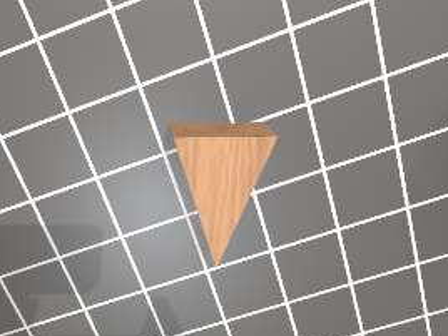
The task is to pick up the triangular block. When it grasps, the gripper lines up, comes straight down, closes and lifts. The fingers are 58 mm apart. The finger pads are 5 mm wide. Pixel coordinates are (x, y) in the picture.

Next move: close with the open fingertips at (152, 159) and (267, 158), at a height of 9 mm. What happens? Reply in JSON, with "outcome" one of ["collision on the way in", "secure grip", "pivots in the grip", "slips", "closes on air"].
{"outcome": "secure grip"}
